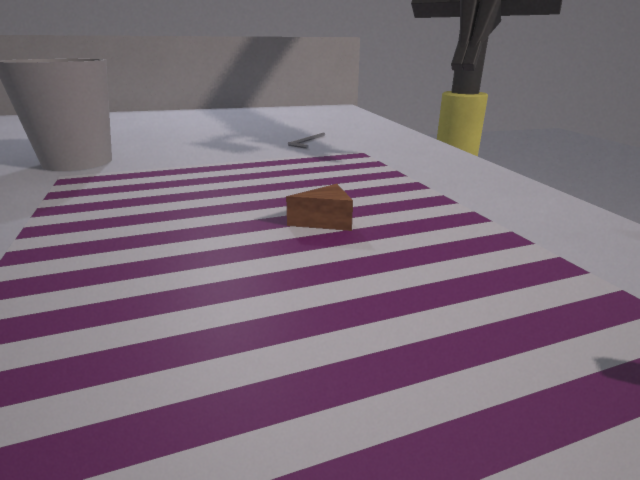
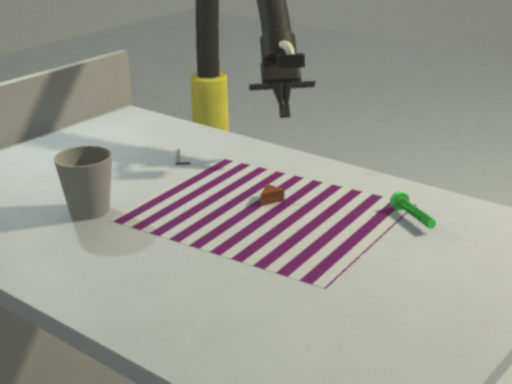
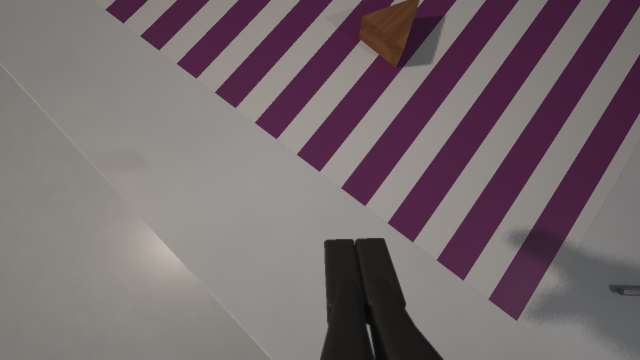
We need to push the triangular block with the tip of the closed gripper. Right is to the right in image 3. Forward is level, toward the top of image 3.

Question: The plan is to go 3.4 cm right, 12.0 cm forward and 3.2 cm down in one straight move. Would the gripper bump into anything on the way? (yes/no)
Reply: no
